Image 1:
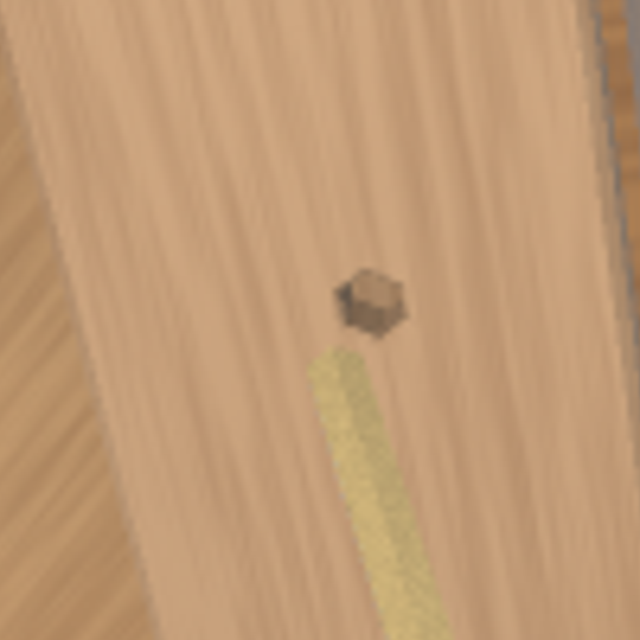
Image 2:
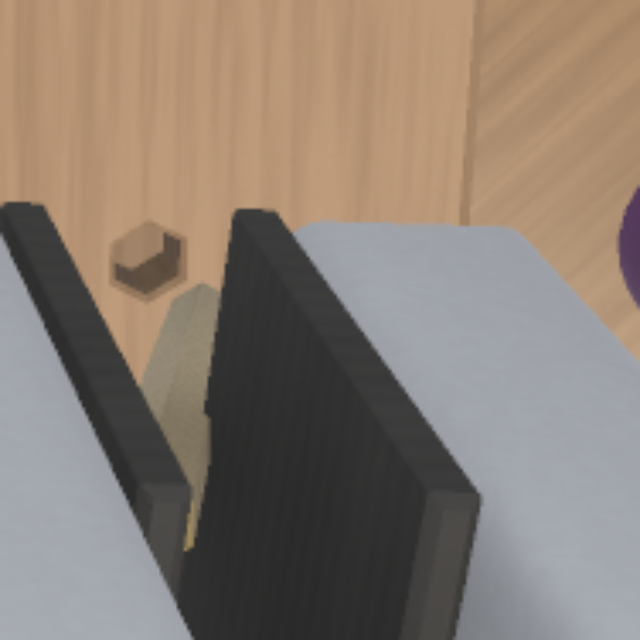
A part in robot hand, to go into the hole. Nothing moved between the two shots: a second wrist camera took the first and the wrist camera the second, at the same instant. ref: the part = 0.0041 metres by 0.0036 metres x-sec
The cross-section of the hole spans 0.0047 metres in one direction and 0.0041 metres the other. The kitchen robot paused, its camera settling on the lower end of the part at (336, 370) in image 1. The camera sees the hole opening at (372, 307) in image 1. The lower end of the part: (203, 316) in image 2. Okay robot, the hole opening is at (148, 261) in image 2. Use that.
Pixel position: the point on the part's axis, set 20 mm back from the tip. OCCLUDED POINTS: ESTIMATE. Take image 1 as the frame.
(400, 578)
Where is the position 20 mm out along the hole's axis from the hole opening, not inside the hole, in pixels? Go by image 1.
(335, 443)
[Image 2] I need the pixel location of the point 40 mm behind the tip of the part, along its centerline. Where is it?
(174, 417)
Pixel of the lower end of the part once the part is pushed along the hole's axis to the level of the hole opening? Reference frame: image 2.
(168, 261)
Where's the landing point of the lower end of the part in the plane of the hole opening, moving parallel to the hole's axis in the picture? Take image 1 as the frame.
(353, 308)
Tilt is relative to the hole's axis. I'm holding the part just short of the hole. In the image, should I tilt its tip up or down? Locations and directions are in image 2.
Up
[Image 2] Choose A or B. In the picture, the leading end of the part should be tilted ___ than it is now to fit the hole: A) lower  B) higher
B
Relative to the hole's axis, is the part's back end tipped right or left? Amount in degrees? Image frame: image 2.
left, 15.9°
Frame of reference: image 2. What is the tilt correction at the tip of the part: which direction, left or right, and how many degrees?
Left, 15.9°
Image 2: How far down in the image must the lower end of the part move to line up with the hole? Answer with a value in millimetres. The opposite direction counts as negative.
0
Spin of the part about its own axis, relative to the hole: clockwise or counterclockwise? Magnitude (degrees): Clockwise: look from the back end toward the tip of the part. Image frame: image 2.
counterclockwise, 1.0°
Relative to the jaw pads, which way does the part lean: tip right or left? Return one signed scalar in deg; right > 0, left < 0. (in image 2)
16.6
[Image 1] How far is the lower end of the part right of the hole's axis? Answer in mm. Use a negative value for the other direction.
-1
